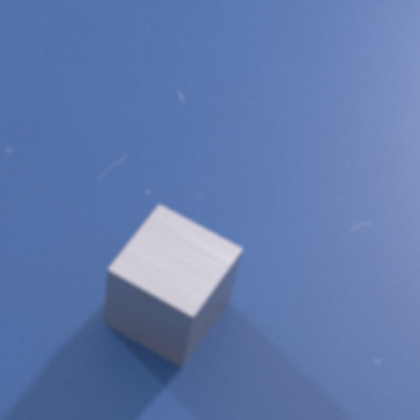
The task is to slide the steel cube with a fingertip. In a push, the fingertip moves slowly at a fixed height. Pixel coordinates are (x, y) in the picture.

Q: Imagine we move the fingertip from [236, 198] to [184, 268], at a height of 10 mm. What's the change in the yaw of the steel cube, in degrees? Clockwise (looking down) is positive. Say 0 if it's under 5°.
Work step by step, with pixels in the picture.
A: In the picture, it goes mostly down.
The center of mass is at [171, 286].
The push's line passes through the center of mass.
Pushing down, through the center of mass, slides it with almost no turn.
Answer: 0
